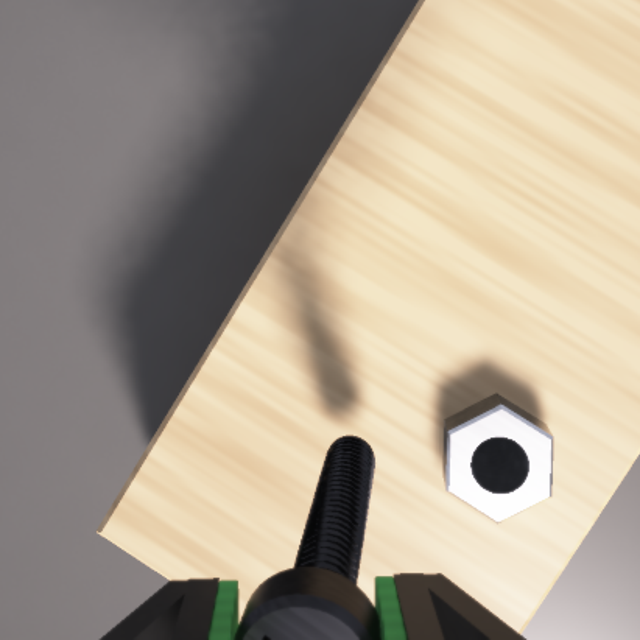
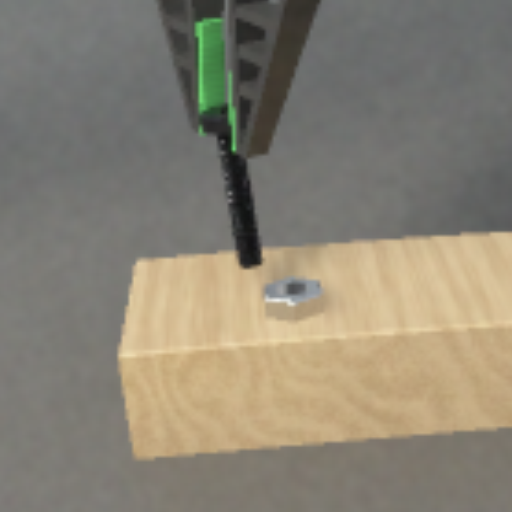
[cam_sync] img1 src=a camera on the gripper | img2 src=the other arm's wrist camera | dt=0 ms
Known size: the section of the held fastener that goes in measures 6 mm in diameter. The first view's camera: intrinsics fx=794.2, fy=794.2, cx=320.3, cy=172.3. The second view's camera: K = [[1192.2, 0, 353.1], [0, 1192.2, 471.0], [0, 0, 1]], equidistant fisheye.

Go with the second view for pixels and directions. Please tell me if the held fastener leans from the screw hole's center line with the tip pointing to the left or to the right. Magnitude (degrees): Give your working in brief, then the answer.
Tip at (250, 263)
30 mm back along its center line: (230, 138)
If it were straight, that would be at (240, 137)
The difference has a component of 10.0 px to the left
At about 4.61 px/mm, that's 10.0 / 4.61 = 2.2 mm
Its back end leans asin(2.2 / 30) = 4° that way, so its tip points to the right
So: 4° right
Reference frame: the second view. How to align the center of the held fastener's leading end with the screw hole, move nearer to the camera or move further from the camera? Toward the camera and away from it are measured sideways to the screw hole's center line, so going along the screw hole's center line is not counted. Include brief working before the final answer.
The second view: tip at (250, 263), screw hole at (292, 288)
The first view: tip at (351, 458), screw hole at (500, 465)
Let g be the gap along the axis, d the offset away from the second view's camera, and s the offset to the right in the second view
s ≈ -8.7 mm
In the second view it looks 6.4 mm out along the axis: 0.92 g + 0.4 d + 0.01 s = 6.4
In the first view it looks -5.9 mm out along the axis: 0.38 g - 0.72 d - 0.58 s = -5.9
Solving: g = 0.4 mm, d = 15.4 mm
So: nearer
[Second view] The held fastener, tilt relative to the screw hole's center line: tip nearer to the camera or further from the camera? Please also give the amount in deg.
1° nearer
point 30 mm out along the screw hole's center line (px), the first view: (553, 611)
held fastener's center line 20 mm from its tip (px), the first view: (330, 549)
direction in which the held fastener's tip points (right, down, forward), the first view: [0.13, -0.08, 0.99]
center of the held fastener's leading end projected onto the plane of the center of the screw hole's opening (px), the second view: (250, 265)
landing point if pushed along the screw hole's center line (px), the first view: (351, 456)
